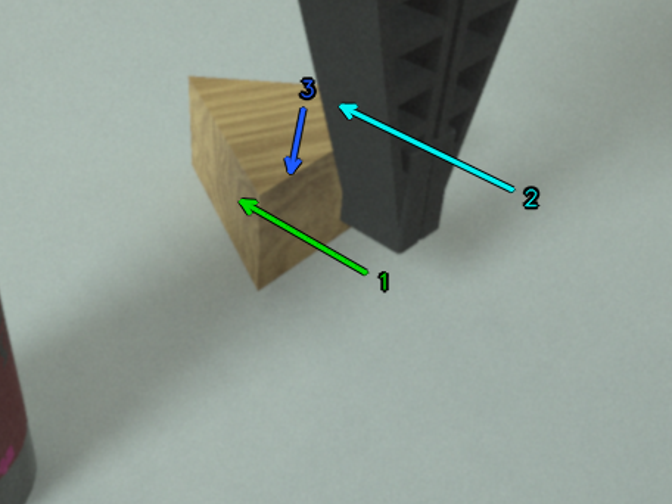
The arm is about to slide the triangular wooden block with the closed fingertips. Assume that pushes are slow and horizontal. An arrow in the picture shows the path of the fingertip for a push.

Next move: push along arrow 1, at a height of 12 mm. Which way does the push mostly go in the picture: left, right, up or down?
left

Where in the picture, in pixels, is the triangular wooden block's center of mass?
(290, 165)

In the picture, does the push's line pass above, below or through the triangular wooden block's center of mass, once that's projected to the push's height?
Below it

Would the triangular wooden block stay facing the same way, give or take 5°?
No
